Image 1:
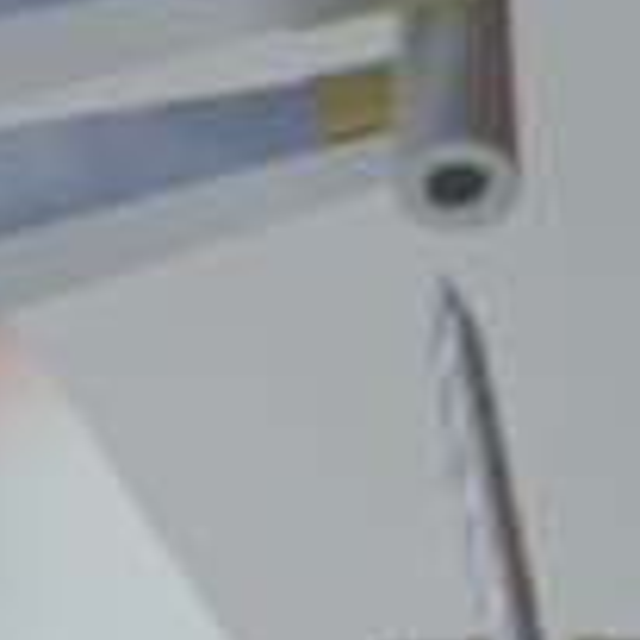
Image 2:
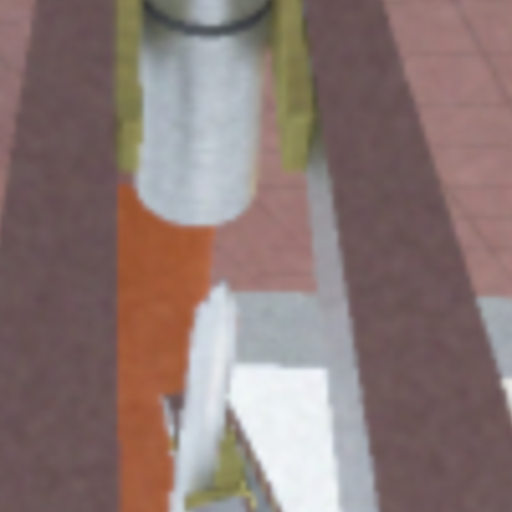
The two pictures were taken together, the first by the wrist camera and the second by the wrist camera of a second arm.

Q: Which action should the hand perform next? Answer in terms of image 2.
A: Tilt the held piece's tail end 2° to the right and 7° toward the viewer, pivoting on its tip. Shift the held piece 3.5 mm to the left and 0.9 mm away from the viewer. Then slide it straight in.
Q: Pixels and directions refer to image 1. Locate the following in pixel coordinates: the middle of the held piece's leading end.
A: (443, 276)
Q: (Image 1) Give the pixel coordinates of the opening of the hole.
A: (458, 188)
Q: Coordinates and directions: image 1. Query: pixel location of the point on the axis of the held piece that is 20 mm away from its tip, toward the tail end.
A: (476, 452)
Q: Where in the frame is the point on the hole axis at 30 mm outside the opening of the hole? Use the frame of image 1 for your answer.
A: (466, 435)
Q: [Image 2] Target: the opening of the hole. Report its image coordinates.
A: (195, 179)
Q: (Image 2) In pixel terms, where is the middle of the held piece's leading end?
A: (223, 281)
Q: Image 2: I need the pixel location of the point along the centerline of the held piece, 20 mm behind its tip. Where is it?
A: (209, 377)
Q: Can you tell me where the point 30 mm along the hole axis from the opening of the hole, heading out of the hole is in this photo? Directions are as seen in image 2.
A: (186, 364)
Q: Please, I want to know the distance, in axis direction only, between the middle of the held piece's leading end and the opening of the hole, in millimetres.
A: 14.1 mm
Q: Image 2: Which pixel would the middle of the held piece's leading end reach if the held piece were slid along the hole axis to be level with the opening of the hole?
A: (229, 189)
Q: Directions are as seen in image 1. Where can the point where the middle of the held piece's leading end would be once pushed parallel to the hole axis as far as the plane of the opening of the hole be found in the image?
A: (440, 165)
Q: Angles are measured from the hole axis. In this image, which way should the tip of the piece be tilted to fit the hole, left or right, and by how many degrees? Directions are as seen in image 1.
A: Right, 7 degrees
